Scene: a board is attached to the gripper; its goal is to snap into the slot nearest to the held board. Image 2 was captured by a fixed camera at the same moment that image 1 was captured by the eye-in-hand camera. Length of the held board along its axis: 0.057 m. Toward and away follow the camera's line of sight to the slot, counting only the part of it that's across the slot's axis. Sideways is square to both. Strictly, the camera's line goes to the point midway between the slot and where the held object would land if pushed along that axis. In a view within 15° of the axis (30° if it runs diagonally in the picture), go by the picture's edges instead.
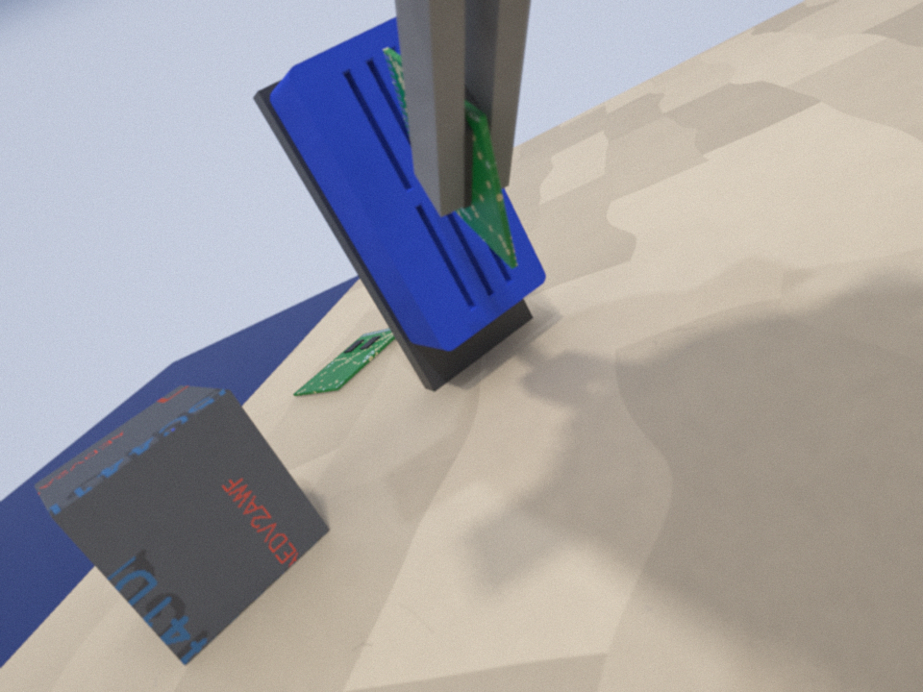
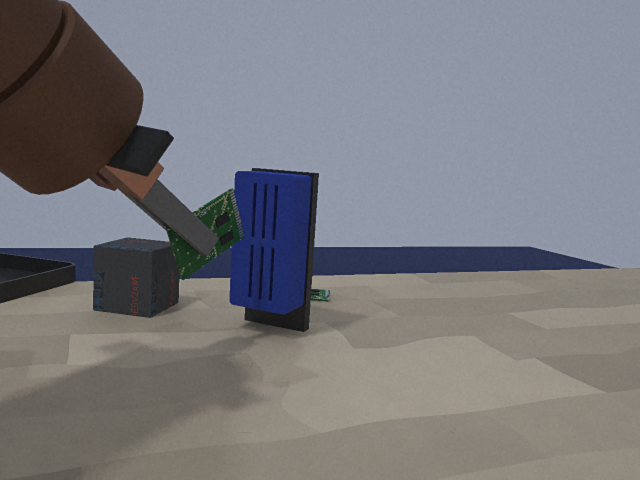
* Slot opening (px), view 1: [379, 132]
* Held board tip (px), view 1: [406, 117]
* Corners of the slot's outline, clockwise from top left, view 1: [344, 73], [350, 70], [412, 187], [407, 190]
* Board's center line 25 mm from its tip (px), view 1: [441, 148]
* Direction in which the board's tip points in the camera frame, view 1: [-0.42, -0.56, 0.72]
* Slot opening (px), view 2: [253, 210]
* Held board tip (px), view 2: [238, 212]
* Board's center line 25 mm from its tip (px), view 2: [211, 230]
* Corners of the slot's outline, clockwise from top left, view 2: [253, 183], [256, 183], [253, 237], [251, 237]
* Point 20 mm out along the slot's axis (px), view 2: [238, 212]
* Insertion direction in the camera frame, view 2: [0.40, -0.11, 0.91]
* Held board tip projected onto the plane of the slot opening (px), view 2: [253, 210]
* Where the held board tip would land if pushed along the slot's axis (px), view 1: [379, 132]

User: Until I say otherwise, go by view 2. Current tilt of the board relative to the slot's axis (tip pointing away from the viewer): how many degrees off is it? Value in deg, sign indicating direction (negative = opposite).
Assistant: -21

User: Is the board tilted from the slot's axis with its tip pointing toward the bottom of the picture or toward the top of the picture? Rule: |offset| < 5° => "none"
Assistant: Up

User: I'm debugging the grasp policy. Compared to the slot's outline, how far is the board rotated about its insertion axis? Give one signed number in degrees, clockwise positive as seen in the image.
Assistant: 2°

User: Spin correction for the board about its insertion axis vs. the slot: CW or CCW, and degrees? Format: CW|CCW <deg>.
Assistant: CCW 2
